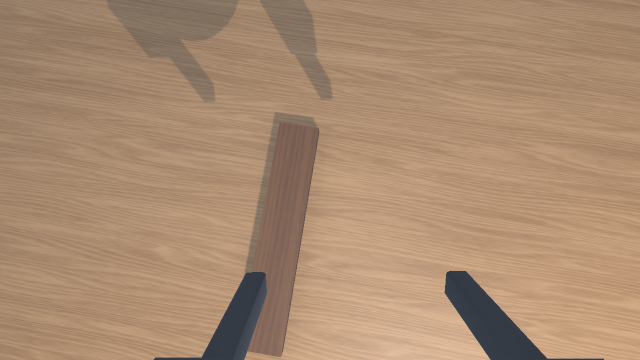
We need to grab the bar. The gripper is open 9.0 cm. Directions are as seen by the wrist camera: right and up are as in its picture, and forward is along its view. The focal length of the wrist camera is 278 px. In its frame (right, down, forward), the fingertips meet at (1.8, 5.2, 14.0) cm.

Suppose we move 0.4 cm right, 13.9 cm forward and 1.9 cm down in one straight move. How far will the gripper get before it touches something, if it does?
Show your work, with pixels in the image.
Path of the gripper's tip: (355, 283) to (341, 251)
Height above the table: 14.3 cm to 0.3 cm
After 12.7 cm, a finger hits the bar at (293, 259).
Answer: About 12.7 cm
